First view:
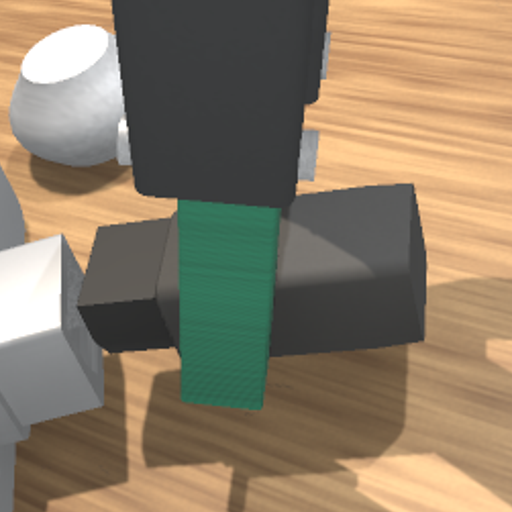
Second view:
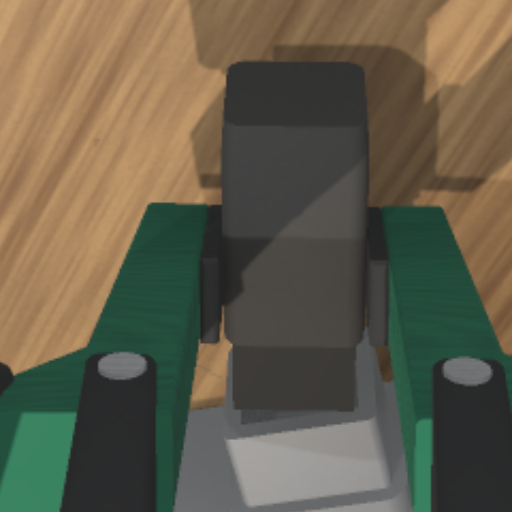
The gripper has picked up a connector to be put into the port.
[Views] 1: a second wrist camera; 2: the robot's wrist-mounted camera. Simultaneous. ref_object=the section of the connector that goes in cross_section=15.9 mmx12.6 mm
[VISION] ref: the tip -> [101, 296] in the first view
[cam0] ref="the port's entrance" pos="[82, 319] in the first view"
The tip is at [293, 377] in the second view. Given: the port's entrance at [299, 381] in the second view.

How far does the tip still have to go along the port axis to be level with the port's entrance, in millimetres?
4 mm

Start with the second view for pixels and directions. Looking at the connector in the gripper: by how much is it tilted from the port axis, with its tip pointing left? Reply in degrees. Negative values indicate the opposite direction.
12

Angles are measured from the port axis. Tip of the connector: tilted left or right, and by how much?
Left by 12°

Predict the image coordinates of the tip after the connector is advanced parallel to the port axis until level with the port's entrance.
[300, 400]

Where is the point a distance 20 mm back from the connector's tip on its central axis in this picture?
[294, 258]

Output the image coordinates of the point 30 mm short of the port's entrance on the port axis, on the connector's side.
[252, 209]

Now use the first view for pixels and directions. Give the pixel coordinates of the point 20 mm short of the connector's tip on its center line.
[234, 282]

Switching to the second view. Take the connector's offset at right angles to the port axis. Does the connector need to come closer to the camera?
No.

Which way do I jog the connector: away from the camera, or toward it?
away

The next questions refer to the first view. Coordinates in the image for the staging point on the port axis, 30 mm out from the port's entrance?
[280, 265]

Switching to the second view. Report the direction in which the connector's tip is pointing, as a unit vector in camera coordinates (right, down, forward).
[0.01, 0.91, 0.41]

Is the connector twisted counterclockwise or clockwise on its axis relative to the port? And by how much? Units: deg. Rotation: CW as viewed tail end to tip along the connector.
0°

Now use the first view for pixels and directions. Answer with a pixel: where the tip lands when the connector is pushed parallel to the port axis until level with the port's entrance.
[74, 303]
